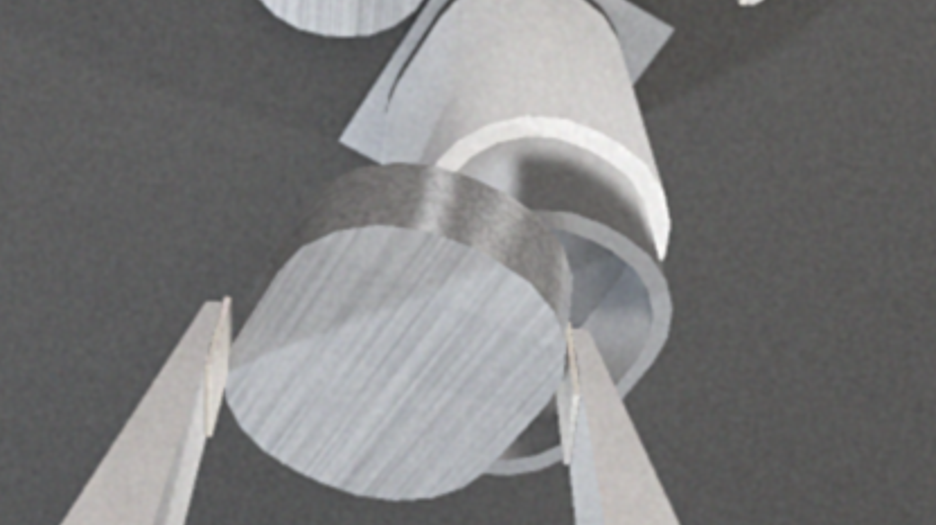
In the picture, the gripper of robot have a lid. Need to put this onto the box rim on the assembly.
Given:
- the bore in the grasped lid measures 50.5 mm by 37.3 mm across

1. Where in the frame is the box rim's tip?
[521, 349]

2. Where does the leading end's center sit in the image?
[404, 305]

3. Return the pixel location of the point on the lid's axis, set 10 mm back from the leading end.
[391, 357]

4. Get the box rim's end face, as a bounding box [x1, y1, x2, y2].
[377, 210, 670, 474]

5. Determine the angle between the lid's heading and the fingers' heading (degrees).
13.1°

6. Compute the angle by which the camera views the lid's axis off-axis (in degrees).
45.2°

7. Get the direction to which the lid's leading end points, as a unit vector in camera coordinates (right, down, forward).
[0.18, -0.55, 0.81]

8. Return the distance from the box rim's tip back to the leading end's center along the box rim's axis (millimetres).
6 mm

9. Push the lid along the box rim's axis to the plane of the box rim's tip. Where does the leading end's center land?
[405, 283]

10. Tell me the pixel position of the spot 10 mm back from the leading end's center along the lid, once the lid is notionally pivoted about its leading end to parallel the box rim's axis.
[401, 348]

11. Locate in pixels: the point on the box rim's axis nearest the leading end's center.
[522, 373]

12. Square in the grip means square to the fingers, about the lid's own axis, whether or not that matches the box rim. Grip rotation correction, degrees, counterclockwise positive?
+23.4°

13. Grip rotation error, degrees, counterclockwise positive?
-23.4°

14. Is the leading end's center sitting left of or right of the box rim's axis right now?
left

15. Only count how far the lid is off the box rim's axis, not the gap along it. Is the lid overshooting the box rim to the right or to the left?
left

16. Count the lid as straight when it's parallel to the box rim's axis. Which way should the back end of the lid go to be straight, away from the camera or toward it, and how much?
Toward the camera, 9.8 degrees.

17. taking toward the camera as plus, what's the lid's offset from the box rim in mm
+12 mm

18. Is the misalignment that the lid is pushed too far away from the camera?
No

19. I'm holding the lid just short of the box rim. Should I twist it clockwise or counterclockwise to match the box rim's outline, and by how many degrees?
Clockwise, 3.1 degrees.

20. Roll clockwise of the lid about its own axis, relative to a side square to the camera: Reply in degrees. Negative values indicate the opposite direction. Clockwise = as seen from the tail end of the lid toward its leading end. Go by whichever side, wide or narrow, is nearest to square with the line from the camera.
+16.6

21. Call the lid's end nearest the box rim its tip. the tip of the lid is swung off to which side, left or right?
right

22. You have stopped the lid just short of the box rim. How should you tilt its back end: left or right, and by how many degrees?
Right, 7.8°

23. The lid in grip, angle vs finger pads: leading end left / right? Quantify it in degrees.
right, 7.2°

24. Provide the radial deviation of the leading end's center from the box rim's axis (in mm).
21 mm
